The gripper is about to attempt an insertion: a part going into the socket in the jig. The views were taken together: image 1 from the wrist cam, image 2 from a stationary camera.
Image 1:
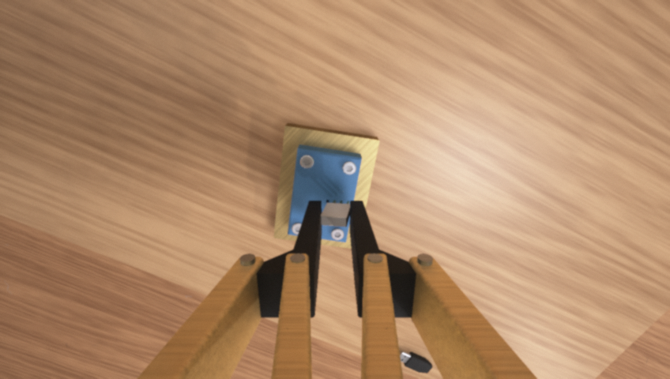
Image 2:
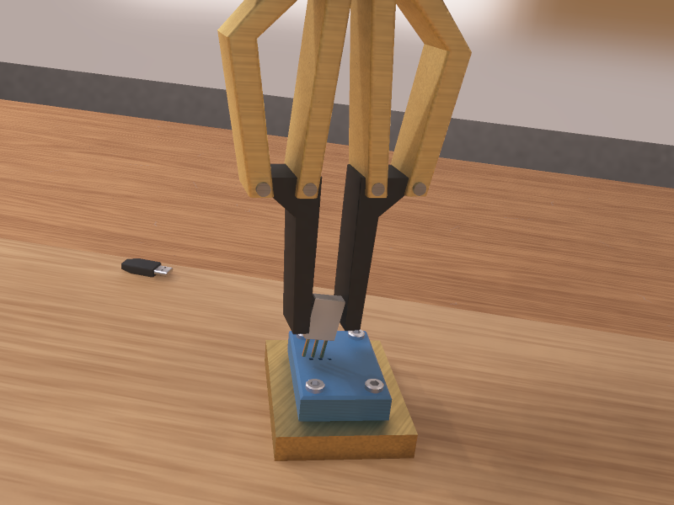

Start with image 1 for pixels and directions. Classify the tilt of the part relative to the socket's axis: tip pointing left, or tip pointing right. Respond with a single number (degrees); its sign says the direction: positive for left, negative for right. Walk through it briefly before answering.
Tip at [341, 201]
20 mm back along its center line: [335, 217]
If it were straight, that would be at [342, 218]
The difference has a component of 7.1 px left
At about 2.23 px/mm, that's 7.1 / 2.23 = 3.2 mm
Its rear end leans asin(3.2 / 20) = 9° that way, so its tip points right
So: -9

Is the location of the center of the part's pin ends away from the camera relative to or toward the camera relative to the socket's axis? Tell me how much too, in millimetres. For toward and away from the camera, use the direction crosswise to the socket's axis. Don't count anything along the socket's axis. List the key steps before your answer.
Image 1: tip at [341, 201], socket at [334, 202]
Image 2: tip at [312, 356], socket at [320, 358]
Let g be the gap along the axis, d the offset away from image 1's camera, and s the offset to the right in image 1
s ≈ 3.7 mm
In image 1 it looks -0.5 mm out along the axis: 0.38 g + 0.93 d - 0.03 s = -0.5
In image 2 it looks 0.5 mm out along the axis: 0.86 g + 0.48 d - 0.18 s = 0.5
Solving: g = 2.1 mm, d = -1.3 mm
So: Toward, 1.3 mm
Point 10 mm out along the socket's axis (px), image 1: [334, 210]
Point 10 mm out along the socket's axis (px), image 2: [322, 335]
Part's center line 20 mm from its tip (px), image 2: [325, 309]
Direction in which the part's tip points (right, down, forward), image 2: [-0.25, 0.91, 0.34]
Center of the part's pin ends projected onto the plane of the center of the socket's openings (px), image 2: [312, 361]
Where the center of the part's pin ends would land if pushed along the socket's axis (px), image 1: [341, 200]

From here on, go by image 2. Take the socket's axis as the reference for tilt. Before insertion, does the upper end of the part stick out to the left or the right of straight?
right

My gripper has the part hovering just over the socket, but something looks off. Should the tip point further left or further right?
Further right.
